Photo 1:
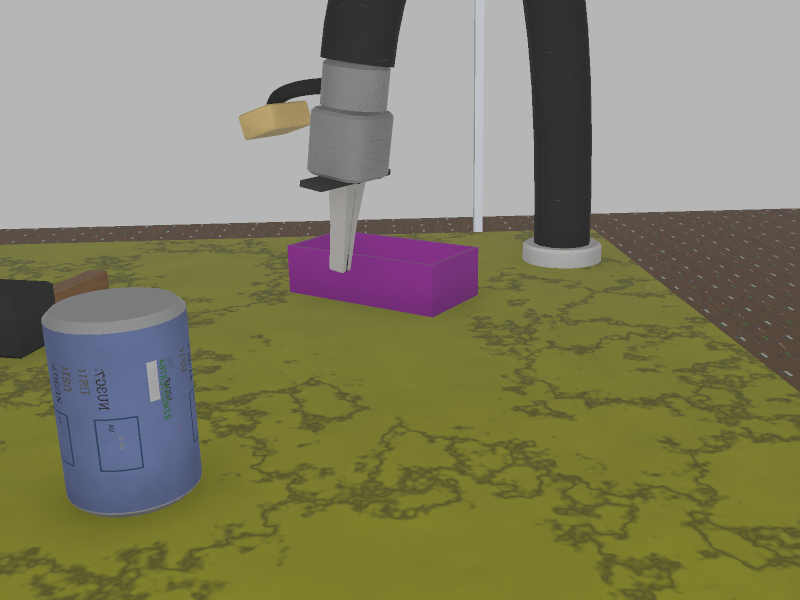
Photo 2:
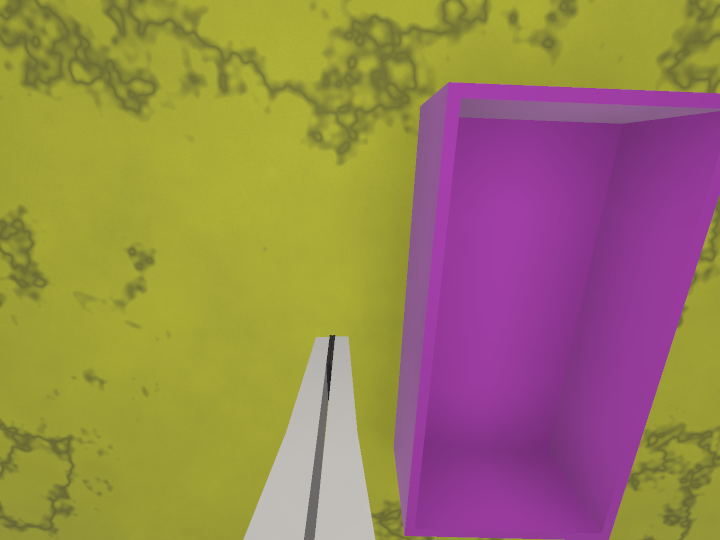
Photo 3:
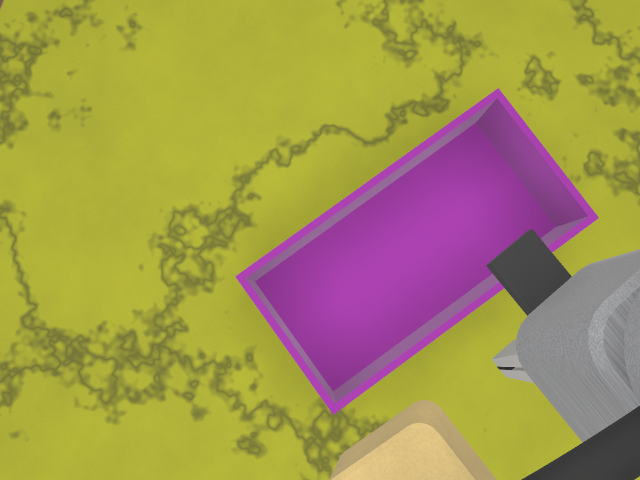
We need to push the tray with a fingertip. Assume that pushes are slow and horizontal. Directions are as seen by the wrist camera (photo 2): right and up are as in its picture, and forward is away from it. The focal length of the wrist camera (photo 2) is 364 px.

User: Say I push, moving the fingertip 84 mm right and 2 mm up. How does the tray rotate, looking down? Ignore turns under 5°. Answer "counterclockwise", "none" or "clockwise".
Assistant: none

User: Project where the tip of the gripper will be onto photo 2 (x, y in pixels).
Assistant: (559, 346)
